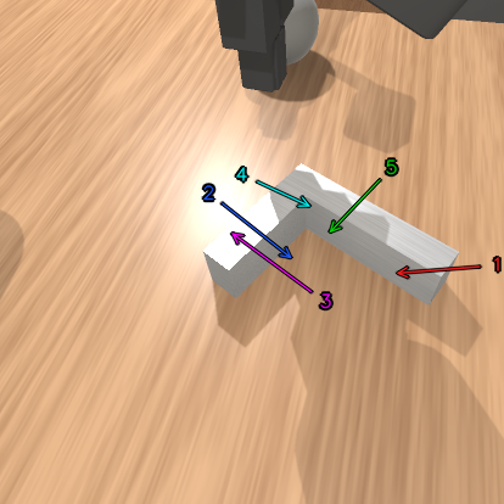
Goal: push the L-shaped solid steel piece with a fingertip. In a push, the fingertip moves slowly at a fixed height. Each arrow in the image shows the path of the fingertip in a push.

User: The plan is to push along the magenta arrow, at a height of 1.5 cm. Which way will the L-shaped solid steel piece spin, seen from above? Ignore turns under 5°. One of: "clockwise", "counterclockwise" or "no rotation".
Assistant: clockwise
